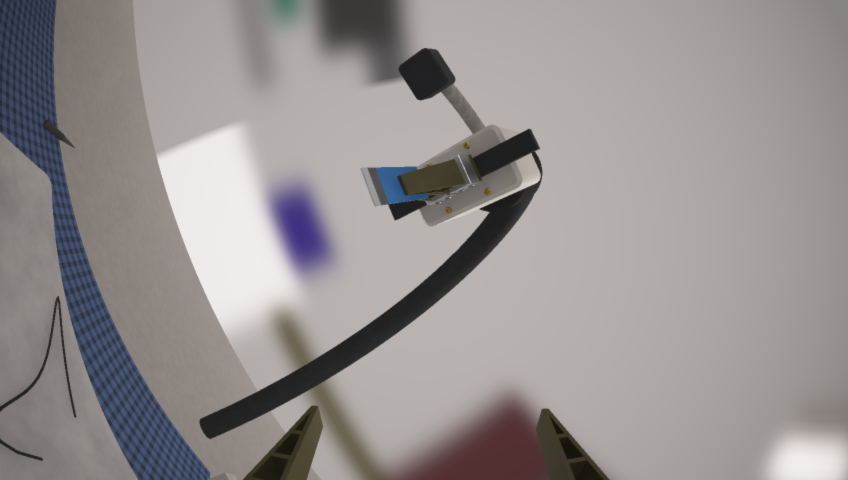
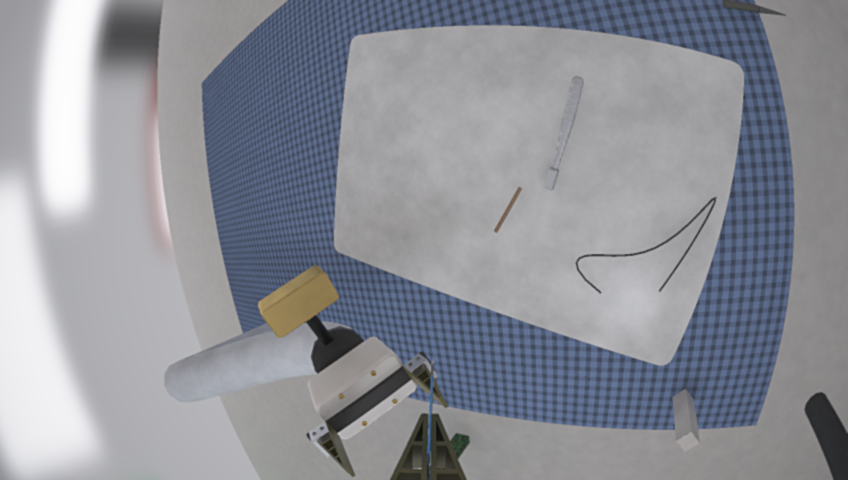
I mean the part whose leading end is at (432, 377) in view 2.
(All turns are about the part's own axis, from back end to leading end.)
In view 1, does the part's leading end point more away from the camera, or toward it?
toward

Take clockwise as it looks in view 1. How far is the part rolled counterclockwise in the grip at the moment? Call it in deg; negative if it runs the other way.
0
